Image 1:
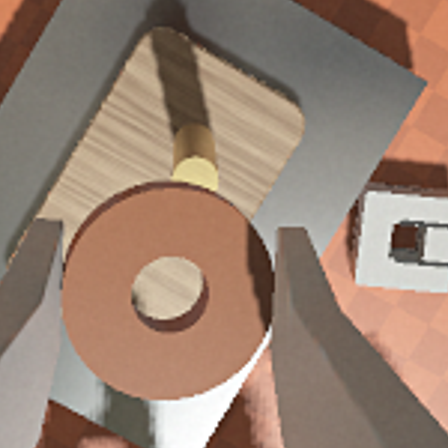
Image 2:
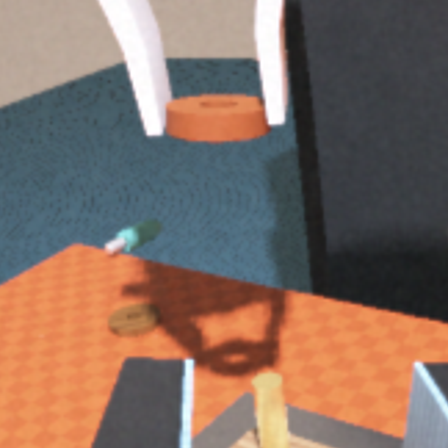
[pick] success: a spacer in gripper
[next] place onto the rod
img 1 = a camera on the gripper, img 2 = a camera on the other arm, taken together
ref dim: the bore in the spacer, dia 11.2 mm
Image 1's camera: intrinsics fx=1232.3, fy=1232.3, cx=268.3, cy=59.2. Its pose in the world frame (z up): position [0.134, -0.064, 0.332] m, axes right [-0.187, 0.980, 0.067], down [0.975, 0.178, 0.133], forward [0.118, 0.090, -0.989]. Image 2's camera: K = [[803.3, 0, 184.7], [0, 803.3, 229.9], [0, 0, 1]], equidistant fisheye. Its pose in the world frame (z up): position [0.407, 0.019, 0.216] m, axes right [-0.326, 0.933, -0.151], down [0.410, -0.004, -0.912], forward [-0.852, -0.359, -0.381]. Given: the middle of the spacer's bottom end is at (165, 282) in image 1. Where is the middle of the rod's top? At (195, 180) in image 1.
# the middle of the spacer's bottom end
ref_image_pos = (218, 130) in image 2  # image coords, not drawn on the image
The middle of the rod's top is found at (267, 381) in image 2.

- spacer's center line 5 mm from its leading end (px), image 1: (168, 290)
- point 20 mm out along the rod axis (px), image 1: (196, 202)
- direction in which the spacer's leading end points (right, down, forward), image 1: [-0.18, -0.06, 0.98]
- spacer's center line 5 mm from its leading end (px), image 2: (218, 113)
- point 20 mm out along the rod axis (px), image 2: (260, 329)
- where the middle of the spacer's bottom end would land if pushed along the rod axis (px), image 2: (252, 374)
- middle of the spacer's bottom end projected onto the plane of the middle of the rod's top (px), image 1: (171, 160)

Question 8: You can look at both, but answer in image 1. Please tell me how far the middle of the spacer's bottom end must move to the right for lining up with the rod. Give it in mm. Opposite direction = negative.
5

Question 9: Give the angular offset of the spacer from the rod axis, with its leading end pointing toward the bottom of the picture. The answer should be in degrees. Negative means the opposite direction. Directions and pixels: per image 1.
4

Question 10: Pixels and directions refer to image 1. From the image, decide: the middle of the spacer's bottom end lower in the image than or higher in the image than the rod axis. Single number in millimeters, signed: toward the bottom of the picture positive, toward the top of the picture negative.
-4

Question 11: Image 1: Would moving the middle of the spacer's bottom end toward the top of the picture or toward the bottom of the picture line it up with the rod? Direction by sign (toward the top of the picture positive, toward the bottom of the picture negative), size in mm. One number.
-4

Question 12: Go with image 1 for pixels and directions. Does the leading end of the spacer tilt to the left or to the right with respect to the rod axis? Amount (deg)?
6° left

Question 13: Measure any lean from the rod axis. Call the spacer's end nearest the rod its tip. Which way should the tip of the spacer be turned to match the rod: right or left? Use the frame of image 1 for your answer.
Right

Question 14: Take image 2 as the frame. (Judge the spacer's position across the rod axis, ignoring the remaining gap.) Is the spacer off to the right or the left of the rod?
It's off to the left.

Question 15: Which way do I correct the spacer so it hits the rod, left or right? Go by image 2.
right
